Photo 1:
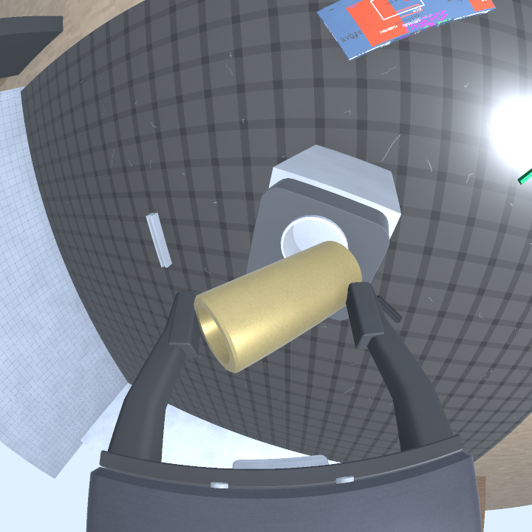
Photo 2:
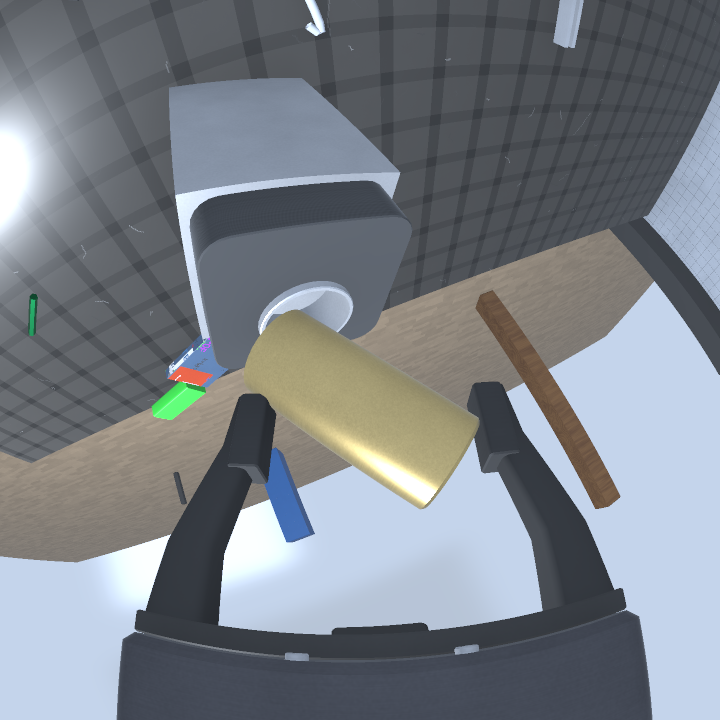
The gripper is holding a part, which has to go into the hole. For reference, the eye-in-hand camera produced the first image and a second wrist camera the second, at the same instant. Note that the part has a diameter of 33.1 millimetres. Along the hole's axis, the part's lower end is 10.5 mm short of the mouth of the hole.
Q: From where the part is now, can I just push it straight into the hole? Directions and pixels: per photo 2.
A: No. Swing the part's tail end 31.4° left, pivoting on its tip. Shift the part 14.3 mm right and 5.5 mm farther from the camera. Then guide it straight in.
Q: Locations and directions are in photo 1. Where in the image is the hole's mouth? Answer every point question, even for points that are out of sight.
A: [313, 249]
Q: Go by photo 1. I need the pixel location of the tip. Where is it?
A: [335, 272]
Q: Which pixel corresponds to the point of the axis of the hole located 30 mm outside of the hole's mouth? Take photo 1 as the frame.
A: [297, 280]
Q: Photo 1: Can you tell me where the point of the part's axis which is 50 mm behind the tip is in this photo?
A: [253, 315]
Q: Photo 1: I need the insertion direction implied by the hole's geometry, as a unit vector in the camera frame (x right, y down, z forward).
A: [0.37, -0.50, 0.78]
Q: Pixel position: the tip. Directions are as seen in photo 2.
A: [277, 352]
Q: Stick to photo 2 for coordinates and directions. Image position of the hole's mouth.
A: [308, 322]
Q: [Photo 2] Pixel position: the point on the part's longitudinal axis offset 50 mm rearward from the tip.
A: [401, 433]
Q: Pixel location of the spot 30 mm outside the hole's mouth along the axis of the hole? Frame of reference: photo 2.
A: [338, 390]
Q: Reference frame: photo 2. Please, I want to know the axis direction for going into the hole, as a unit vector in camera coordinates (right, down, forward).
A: [-0.40, -0.81, 0.43]
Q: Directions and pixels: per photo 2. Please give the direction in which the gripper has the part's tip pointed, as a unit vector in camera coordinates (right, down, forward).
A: [-0.82, -0.50, 0.27]
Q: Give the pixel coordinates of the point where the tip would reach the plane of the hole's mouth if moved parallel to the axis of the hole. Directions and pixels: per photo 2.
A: [269, 329]
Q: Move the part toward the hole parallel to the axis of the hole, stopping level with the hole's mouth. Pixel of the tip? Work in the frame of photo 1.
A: [338, 262]
